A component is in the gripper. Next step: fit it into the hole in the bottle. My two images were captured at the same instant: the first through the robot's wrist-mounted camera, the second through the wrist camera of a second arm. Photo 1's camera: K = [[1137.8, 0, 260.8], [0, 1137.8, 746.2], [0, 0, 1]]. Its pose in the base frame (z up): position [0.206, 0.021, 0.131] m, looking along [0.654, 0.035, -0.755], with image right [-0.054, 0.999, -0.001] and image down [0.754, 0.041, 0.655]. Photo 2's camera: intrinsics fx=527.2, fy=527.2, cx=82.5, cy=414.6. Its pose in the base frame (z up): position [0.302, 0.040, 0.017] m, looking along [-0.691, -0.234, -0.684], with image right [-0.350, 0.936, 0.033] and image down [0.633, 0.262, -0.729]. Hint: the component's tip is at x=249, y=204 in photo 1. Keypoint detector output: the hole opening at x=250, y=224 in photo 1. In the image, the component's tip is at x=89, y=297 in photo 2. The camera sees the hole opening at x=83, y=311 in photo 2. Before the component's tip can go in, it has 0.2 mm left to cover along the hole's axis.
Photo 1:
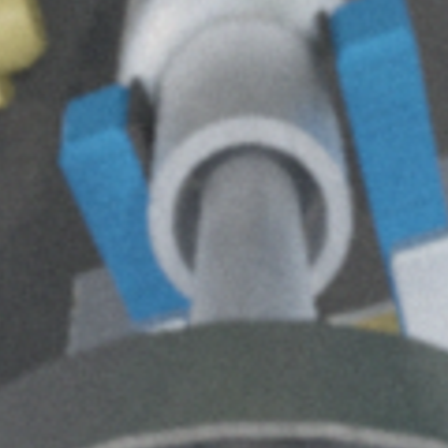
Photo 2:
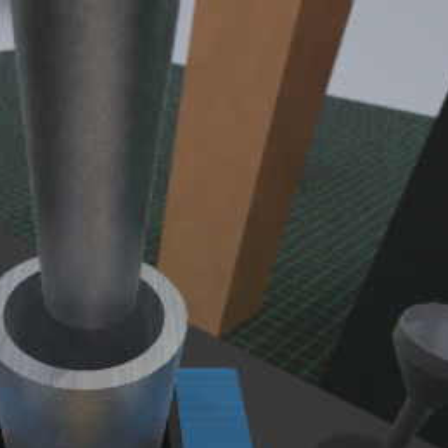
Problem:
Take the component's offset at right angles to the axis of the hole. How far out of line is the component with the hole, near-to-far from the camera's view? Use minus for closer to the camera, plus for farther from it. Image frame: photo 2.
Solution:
+2.5 mm

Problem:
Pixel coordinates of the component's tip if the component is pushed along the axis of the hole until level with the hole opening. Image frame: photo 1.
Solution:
x=249, y=203

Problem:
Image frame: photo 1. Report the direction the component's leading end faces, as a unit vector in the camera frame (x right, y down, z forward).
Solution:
[-0.02, -0.77, 0.64]

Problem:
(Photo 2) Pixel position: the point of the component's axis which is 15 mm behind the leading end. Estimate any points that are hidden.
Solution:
x=91, y=180

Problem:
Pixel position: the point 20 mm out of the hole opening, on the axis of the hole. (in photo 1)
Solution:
x=252, y=308

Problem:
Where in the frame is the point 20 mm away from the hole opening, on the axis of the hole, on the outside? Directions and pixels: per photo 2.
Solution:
x=85, y=143

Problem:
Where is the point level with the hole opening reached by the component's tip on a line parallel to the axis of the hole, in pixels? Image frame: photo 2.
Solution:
x=89, y=298

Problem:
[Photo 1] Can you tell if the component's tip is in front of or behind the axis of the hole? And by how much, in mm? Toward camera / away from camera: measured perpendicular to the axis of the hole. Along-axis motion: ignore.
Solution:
2.6 mm in front

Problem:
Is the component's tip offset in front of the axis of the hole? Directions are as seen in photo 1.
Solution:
yes
